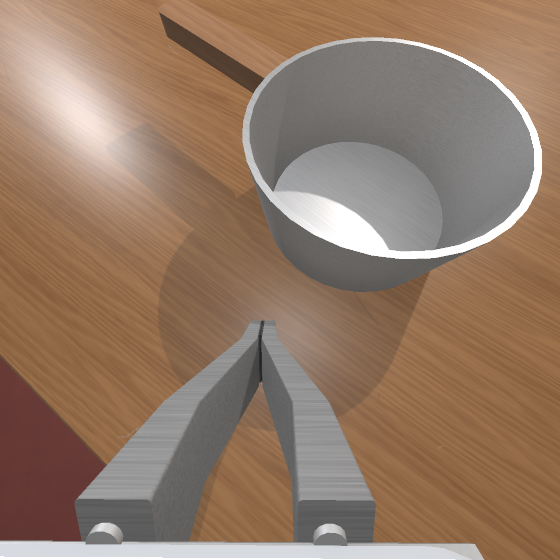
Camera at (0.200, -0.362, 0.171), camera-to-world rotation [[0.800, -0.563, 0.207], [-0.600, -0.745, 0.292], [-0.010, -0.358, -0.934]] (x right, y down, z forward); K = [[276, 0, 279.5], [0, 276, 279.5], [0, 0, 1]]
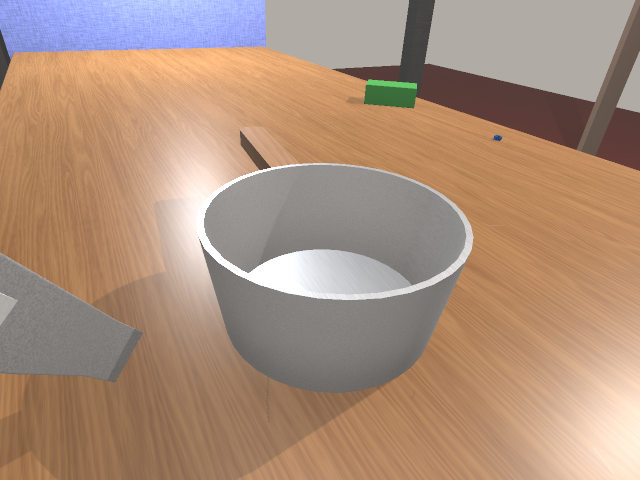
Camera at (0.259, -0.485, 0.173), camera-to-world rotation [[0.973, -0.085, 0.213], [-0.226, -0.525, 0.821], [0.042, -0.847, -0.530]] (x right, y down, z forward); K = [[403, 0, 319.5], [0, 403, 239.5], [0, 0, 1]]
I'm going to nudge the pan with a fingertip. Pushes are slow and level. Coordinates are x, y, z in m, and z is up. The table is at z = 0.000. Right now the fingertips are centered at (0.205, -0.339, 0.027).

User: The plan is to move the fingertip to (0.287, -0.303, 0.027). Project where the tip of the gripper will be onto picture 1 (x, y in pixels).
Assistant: (338, 212)

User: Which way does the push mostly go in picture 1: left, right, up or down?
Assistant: up

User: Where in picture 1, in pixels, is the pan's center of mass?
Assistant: (357, 179)

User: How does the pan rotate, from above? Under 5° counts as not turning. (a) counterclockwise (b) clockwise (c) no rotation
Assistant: c

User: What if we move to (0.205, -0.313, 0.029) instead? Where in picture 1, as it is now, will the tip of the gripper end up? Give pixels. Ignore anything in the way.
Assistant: (234, 302)

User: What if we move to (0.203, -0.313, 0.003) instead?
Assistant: (239, 315)

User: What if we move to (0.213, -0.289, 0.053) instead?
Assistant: (214, 239)

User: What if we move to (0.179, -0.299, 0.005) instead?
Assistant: (193, 320)
